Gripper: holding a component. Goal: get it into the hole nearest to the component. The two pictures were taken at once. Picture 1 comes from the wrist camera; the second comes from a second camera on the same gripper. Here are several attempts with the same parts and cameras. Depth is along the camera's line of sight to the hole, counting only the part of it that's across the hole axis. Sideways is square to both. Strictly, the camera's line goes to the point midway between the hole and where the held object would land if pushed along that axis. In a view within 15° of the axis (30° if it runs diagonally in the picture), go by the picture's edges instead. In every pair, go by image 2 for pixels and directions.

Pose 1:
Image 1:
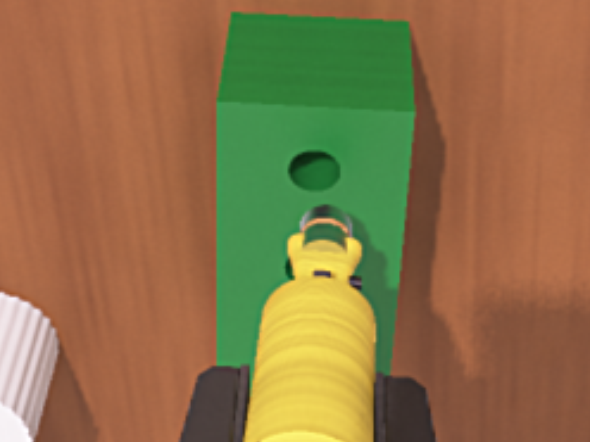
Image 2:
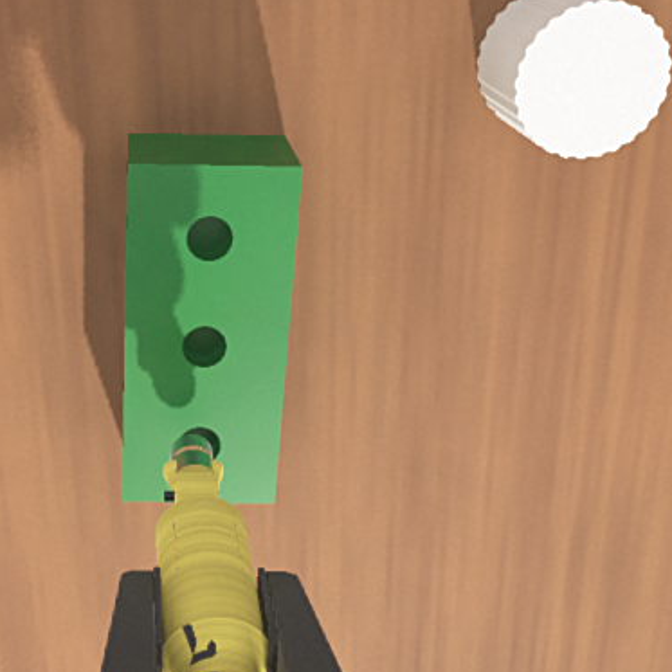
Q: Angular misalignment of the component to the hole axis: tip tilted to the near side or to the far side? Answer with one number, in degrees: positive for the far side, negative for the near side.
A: -9
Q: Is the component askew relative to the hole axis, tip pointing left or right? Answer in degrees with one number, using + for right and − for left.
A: -1
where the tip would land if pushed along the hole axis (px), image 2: [188, 430]
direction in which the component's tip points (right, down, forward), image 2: [-0.02, -0.57, 0.82]

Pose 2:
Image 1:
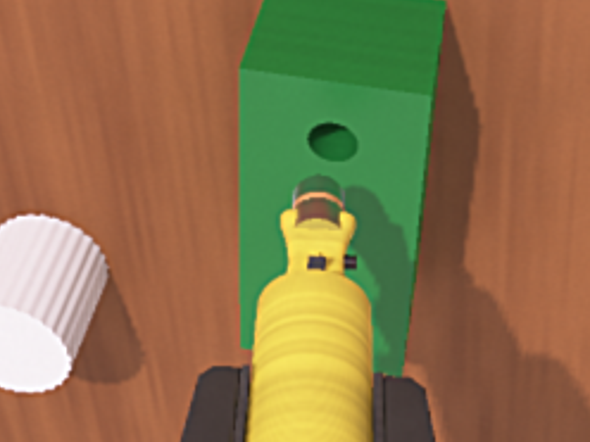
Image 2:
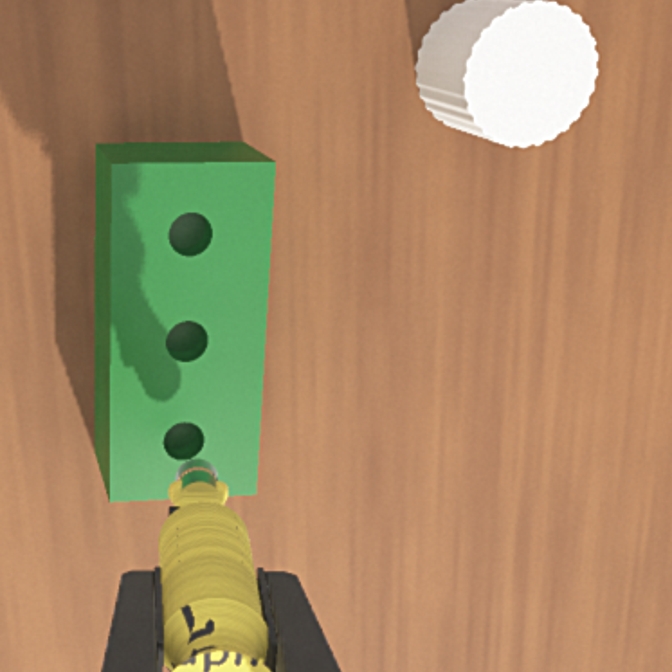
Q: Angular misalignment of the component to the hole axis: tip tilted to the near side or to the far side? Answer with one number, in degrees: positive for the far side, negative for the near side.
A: 0
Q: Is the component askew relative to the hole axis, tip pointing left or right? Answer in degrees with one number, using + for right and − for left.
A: 9
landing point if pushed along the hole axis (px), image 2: [183, 448]
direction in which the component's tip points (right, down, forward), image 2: [0.00, -0.44, 0.90]

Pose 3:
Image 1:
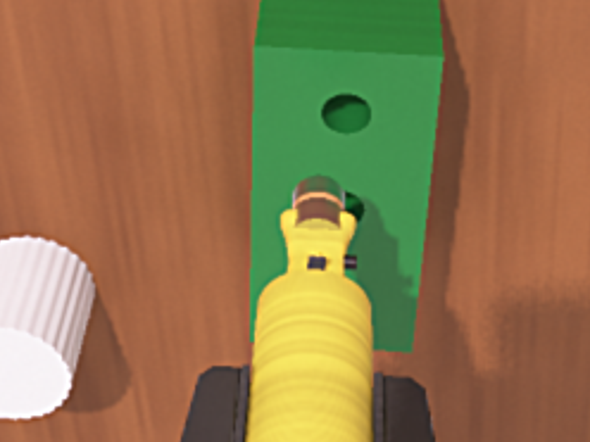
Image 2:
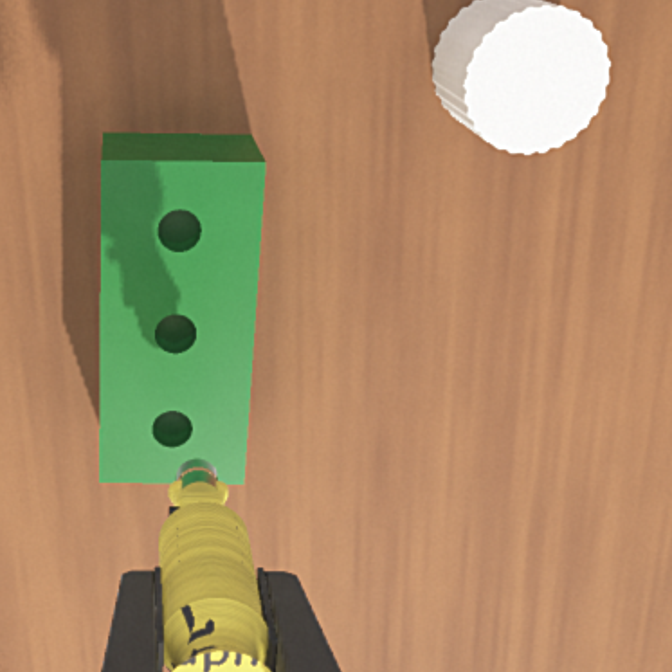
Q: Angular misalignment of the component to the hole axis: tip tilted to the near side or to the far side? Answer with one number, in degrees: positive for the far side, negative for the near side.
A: 0
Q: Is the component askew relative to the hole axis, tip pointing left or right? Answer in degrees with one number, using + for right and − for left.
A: 1
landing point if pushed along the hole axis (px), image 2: [190, 429]
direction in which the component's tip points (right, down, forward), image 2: [0.00, -0.44, 0.90]

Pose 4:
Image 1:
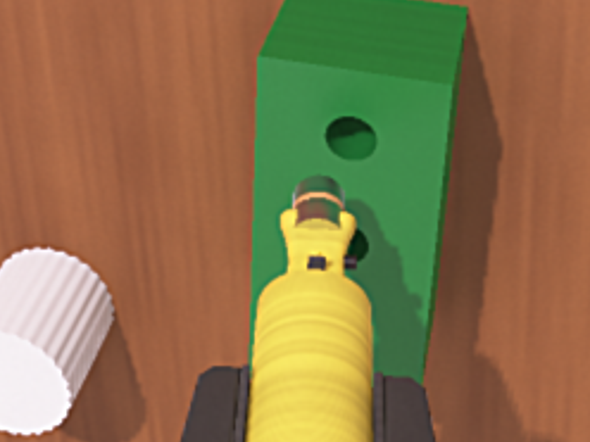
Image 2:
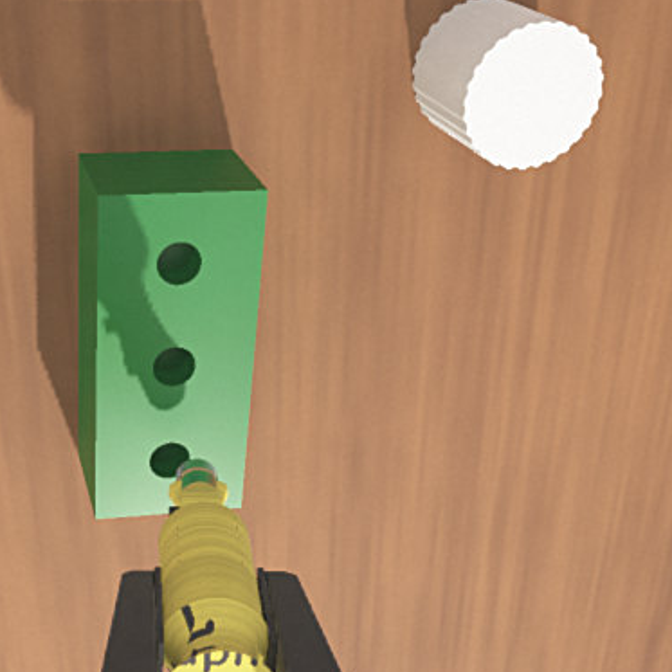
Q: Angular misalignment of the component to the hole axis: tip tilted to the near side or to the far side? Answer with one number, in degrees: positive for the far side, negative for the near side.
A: 7
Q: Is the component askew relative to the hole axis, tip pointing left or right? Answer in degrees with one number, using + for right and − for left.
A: 8
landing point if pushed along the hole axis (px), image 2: [184, 446]
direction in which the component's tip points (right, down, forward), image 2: [0.00, -0.44, 0.90]

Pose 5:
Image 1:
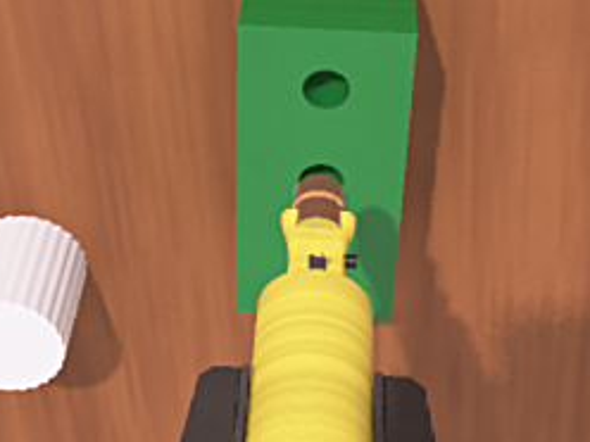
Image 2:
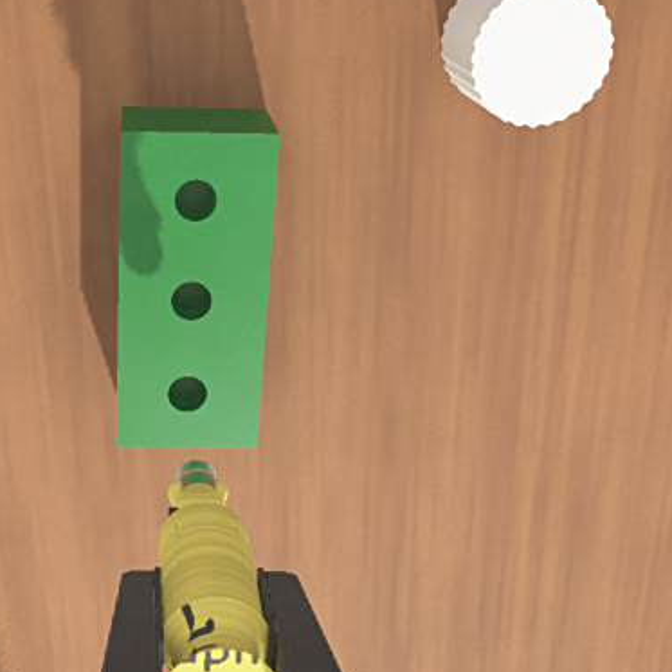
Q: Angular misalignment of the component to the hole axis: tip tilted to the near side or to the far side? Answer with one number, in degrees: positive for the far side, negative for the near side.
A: 0
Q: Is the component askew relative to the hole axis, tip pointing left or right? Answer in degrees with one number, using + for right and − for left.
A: 0
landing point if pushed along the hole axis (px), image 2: [188, 408]
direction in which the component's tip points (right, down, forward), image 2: [0.00, -0.43, 0.90]
